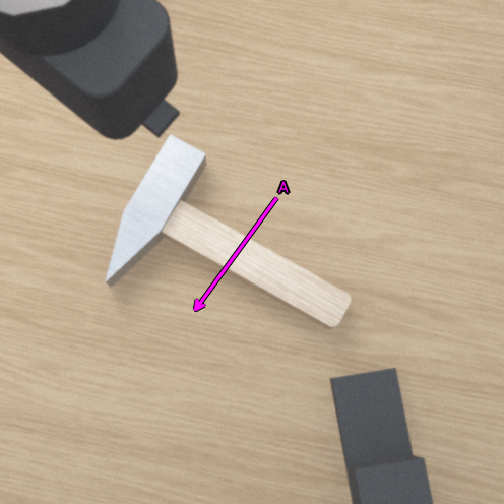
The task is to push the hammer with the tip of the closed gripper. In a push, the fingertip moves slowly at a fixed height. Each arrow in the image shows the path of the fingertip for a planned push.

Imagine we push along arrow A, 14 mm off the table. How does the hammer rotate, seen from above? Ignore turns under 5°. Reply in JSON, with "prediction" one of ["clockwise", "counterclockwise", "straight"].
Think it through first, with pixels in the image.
The push goes from (276, 198) to (195, 309).
In the image, it goes mostly down.
The center of mass is at (164, 208).
The push's line passes right of the center of mass.
Pushing down, right of the center of mass, turns it clockwise.
Answer: {"prediction": "clockwise"}
